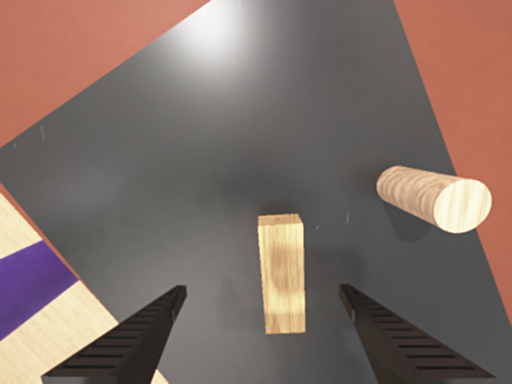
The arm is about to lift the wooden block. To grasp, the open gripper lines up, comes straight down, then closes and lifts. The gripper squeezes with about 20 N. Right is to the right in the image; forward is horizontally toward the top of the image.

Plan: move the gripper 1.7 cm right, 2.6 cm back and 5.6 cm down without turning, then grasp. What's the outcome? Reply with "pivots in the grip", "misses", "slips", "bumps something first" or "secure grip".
secure grip

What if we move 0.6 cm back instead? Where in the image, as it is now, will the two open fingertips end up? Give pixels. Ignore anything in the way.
[187, 299] and [337, 299]

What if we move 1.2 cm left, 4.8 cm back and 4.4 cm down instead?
[194, 305] and [298, 304]
